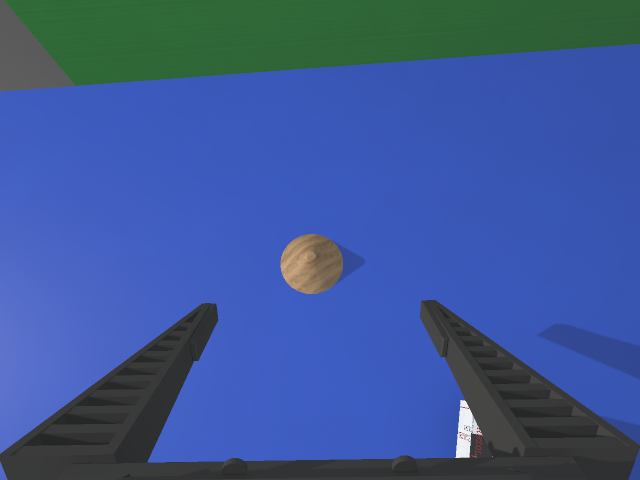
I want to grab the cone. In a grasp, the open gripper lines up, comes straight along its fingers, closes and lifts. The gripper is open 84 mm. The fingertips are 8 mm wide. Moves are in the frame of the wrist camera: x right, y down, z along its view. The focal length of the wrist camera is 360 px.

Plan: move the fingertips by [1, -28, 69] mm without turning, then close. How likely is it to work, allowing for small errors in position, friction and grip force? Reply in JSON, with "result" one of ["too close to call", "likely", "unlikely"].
{"result": "unlikely"}

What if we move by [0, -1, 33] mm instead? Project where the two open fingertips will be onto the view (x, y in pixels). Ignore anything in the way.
[236, 297] and [402, 294]

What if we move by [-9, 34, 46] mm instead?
[225, 358] and [380, 356]
